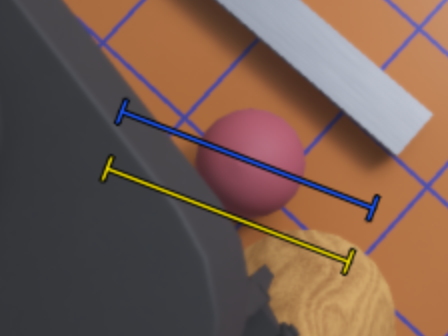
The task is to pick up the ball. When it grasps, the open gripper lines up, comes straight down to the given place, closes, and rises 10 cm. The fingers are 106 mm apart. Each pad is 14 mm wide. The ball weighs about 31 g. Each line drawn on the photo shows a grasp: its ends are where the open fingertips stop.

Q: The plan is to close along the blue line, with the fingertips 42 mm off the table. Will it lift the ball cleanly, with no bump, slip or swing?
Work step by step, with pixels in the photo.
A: Open fingertips: (121, 111) and (372, 208)
Way in: clear.
The fingers overlap it by 4 mm from their tips.
They meet a corner or a slope.
That's too steep for friction to hold.
Answer: No.
